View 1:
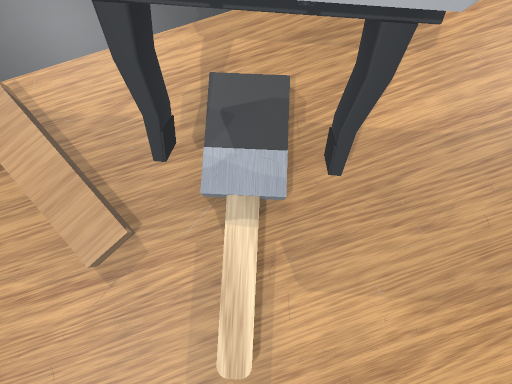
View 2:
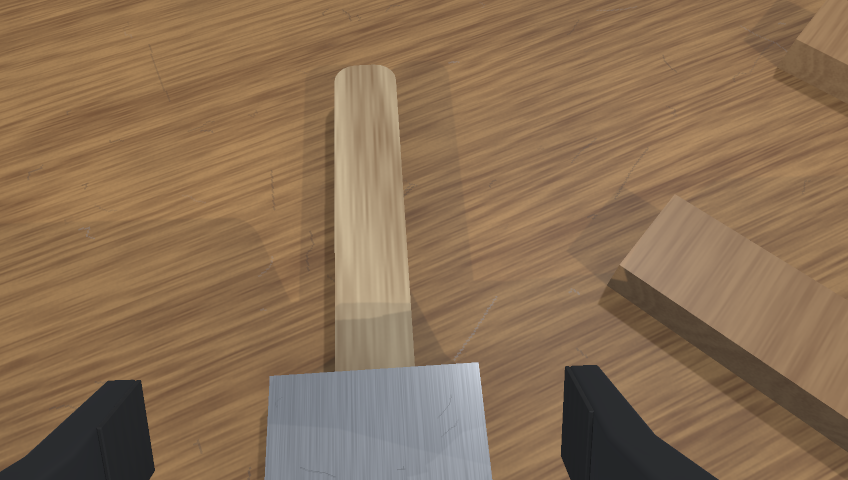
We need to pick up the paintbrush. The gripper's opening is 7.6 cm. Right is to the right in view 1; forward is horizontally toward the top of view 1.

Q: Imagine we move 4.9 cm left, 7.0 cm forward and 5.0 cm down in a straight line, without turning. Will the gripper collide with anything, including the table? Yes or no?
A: Yes
